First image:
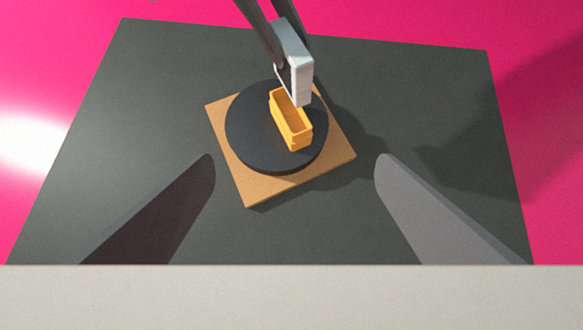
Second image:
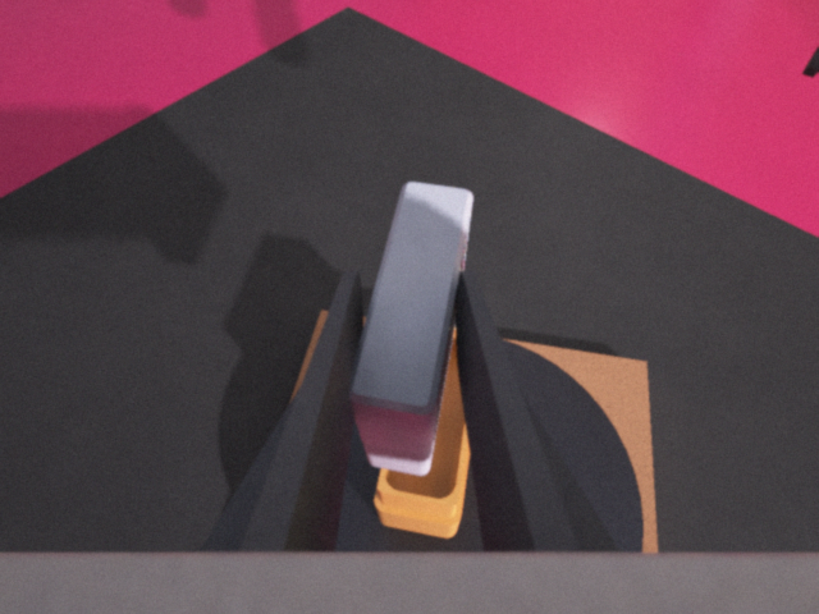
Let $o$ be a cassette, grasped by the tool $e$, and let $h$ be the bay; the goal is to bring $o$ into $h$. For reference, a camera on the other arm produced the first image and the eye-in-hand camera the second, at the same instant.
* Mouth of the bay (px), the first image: (290,109)
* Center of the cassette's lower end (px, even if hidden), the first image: (292,86)
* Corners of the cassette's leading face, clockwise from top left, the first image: (275,70), (287,65), (309,102), (296,108)
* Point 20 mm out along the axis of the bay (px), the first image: (290,97)
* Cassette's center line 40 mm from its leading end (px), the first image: (290,48)
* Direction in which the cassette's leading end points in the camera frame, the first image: [0.02, 0.34, 0.94]
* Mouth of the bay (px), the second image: (433,404)
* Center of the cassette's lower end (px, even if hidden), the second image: (417,376)
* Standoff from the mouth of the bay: 28.8 mm
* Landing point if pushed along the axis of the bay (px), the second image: (417,416)
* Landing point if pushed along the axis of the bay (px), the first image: (292,104)
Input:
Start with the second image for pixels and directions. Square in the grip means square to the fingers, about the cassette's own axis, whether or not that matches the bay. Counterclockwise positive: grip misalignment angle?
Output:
-11°
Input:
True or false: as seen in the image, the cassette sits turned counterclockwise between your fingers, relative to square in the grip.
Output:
False
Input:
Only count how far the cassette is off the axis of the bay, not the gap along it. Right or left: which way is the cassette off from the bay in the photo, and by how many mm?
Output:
Left, 5.1 mm
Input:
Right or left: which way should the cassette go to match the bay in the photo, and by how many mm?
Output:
Right, 5.1 mm
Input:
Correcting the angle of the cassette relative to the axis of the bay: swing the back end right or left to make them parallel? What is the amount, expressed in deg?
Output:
0°
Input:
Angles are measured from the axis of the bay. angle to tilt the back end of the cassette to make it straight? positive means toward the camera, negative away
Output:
-3°
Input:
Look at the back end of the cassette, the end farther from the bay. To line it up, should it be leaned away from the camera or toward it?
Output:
Away
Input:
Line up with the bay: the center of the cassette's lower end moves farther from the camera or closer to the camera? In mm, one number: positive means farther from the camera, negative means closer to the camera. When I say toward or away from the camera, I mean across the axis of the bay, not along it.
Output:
4.4
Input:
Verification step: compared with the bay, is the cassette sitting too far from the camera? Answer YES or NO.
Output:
NO
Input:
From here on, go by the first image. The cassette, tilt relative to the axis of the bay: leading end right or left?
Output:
Right
